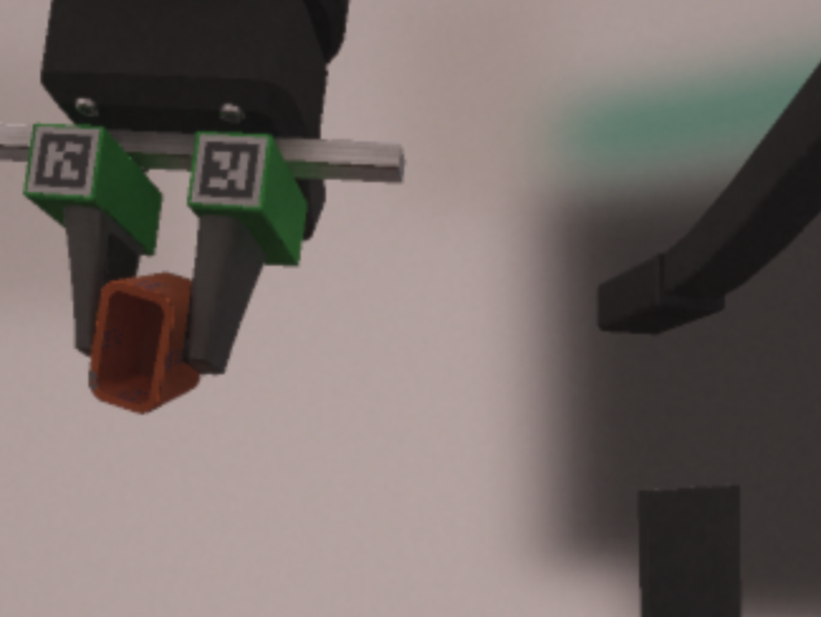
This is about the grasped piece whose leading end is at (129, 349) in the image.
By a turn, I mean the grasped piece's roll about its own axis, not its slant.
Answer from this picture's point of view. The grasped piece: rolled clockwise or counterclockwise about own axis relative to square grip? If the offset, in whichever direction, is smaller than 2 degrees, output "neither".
clockwise
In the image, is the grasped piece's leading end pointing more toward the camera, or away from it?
toward
